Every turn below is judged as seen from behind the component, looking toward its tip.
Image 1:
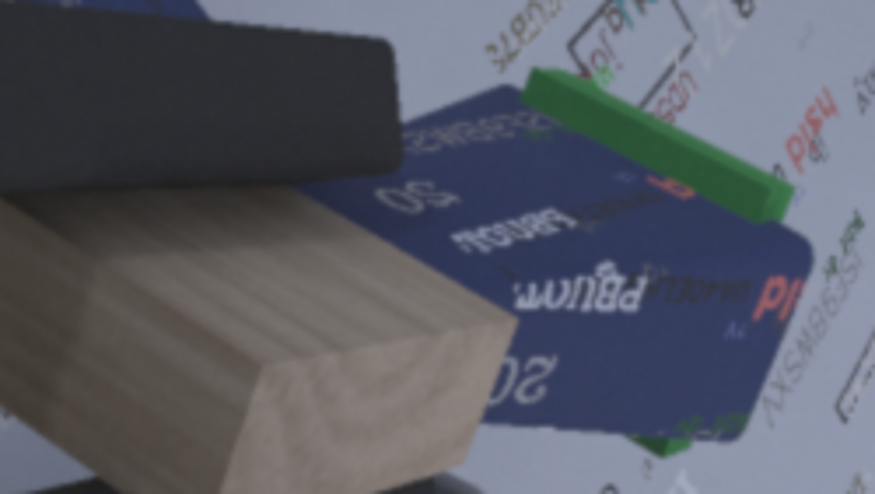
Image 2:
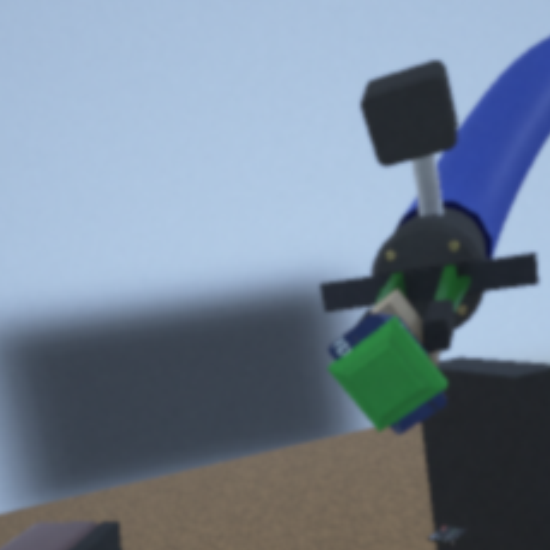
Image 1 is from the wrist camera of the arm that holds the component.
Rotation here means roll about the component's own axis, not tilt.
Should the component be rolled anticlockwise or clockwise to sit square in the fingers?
Anticlockwise
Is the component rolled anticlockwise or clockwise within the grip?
Clockwise
